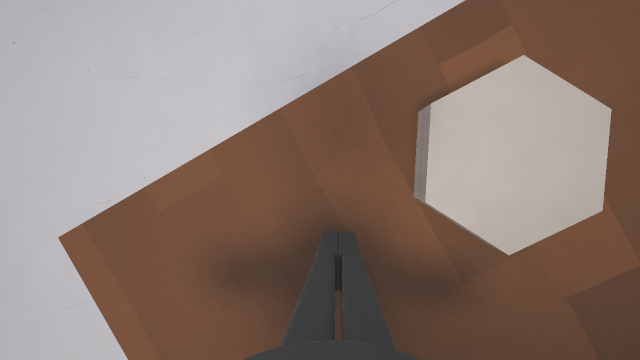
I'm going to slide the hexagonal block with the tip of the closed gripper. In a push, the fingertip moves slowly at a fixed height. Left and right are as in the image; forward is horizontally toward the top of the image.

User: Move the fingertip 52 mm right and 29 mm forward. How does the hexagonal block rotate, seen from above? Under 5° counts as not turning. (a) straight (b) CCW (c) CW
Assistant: a

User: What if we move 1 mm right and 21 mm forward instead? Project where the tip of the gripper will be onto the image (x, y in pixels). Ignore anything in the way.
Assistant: (340, 206)

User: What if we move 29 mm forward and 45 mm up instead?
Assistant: (338, 201)
